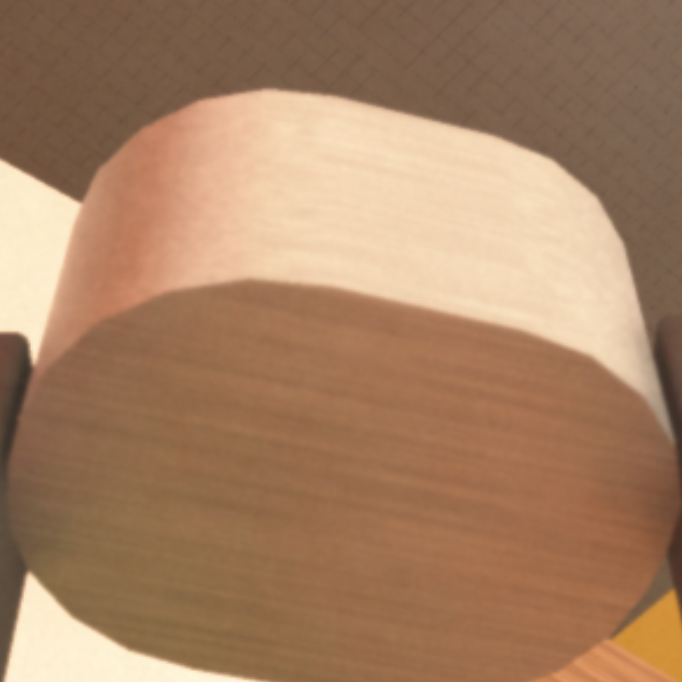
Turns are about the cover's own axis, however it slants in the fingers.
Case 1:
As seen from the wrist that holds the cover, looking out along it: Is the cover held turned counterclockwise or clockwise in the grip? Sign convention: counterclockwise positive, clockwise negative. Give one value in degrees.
-17
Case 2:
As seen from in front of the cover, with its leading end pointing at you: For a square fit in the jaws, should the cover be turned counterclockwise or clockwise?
clockwise
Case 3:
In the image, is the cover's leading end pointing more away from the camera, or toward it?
away
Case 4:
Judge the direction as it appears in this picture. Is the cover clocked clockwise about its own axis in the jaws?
yes
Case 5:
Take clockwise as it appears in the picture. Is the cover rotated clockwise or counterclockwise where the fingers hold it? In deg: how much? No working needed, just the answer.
clockwise, 17°
